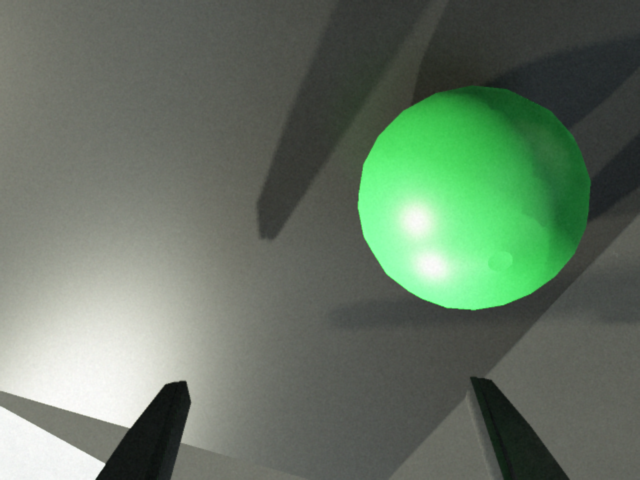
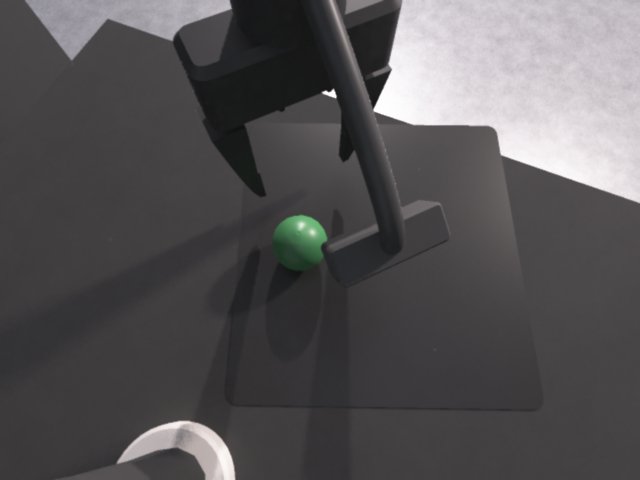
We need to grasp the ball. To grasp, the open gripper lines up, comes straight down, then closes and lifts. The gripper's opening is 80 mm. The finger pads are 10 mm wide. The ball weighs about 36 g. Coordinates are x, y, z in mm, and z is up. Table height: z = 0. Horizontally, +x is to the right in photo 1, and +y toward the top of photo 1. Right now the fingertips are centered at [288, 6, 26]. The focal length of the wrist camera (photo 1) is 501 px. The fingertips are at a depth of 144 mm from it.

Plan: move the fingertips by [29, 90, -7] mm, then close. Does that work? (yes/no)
no
